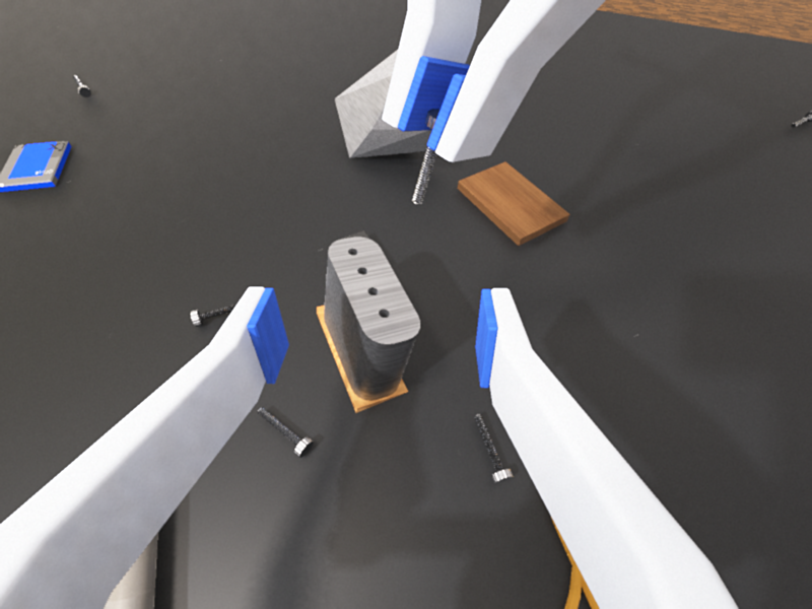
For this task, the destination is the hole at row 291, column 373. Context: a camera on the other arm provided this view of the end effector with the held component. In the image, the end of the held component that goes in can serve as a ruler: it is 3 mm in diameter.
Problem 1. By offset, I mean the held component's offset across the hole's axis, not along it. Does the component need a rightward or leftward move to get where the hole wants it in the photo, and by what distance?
Leftward, 7.3 mm

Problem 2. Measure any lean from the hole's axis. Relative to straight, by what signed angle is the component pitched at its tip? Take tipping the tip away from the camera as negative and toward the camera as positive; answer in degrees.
+3°

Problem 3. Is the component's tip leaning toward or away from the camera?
It's leaning toward the camera.
